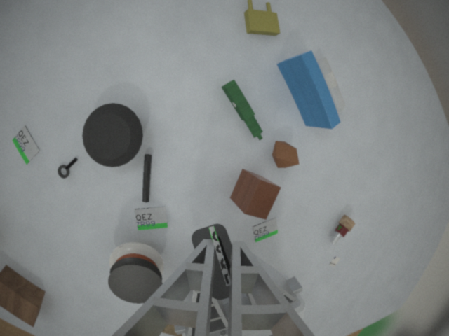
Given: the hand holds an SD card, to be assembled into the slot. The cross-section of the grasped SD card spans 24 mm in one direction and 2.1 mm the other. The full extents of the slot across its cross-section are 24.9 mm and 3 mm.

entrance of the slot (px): [224, 258]
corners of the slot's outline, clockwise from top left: [214, 237], [219, 235], [235, 278], [229, 280]
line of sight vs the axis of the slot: 1 degree
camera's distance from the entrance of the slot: 11.6 cm

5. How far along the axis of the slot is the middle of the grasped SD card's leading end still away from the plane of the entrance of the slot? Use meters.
Hard to tell when looking along the axis: roughly 0.0000 to 0.0120 m. A look from the side would settle it.
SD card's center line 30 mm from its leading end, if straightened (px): [220, 256]
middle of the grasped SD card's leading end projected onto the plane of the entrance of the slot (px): [220, 255]

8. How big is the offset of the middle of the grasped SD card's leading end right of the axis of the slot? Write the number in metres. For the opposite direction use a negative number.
-0.0019

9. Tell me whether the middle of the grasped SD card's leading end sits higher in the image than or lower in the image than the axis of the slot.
higher

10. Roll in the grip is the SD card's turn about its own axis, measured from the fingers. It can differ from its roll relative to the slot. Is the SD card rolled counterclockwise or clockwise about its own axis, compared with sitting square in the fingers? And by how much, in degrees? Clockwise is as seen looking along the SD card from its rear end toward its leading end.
counterclockwise, 20 degrees

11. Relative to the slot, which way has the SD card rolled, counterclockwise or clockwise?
clockwise
